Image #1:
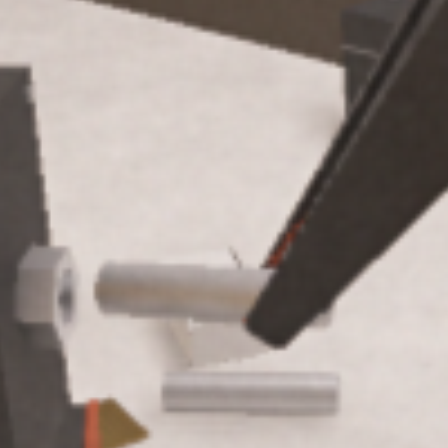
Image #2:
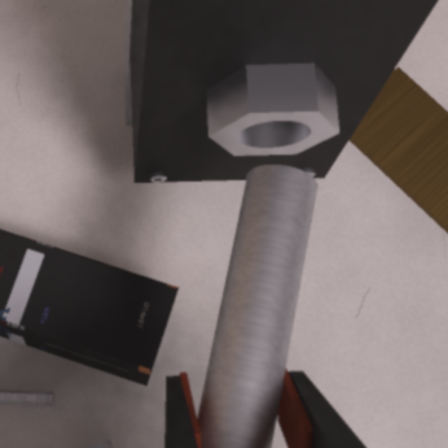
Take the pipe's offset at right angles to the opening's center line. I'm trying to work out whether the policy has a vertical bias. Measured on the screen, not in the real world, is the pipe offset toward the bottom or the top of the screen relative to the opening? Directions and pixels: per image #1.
Top
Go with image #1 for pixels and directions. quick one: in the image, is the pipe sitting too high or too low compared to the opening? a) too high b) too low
a
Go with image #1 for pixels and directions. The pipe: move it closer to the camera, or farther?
Farther
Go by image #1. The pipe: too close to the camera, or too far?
Too close
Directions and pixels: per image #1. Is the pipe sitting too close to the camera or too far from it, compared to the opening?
Too close
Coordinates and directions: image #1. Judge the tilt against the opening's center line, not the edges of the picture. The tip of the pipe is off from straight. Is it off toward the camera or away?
away
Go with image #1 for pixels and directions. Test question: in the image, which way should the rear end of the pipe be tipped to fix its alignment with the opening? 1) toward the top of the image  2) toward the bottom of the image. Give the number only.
1
